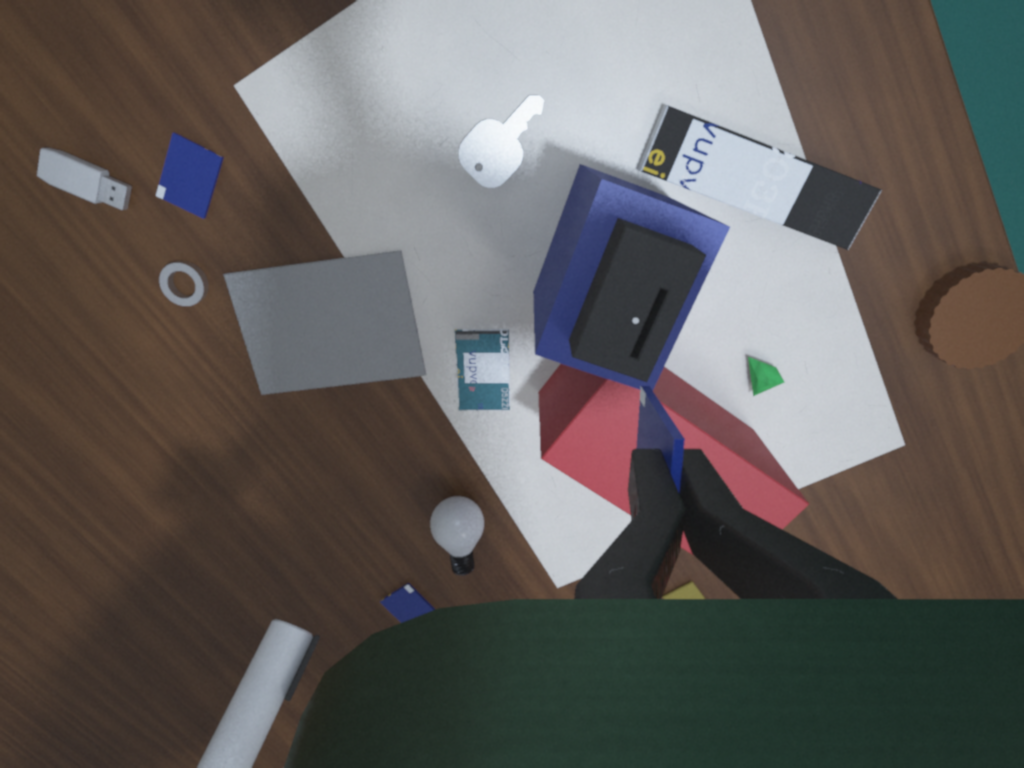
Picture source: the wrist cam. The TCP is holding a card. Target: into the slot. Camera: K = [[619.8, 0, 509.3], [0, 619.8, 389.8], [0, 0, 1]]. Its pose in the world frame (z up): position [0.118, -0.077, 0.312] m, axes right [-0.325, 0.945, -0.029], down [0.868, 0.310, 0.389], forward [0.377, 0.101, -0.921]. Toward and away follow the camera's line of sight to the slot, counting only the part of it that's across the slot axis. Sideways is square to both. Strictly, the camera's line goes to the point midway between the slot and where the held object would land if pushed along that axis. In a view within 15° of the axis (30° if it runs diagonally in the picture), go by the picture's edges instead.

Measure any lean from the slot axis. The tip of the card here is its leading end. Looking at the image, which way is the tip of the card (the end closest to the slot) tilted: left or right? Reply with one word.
left
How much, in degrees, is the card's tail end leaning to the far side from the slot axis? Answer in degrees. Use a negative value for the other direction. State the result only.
-3
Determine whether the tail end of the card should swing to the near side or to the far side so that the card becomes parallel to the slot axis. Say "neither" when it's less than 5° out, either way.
neither
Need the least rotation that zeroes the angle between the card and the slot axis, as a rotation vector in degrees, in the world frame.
[0, 4, 0]
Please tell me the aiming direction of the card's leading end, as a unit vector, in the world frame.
[0.08, 0.00, -1.00]
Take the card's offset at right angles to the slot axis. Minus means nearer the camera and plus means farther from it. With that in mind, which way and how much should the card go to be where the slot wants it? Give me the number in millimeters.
-2.9 mm
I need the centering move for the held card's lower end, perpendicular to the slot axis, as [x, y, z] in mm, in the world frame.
[-12.6, 7.8, 0.0]
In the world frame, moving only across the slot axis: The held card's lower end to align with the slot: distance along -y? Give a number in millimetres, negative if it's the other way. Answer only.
-7.8
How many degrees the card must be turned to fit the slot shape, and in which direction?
19° clockwise
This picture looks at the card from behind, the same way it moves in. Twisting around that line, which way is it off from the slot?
Counterclockwise.
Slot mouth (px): (648, 324)
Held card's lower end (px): (641, 432)
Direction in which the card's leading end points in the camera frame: [0.00, -0.32, 0.95]
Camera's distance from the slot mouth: 20.8 cm
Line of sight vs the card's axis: 26°
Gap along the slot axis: 59.2 mm
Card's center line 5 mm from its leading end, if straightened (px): (644, 441)
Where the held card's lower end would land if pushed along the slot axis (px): (611, 351)
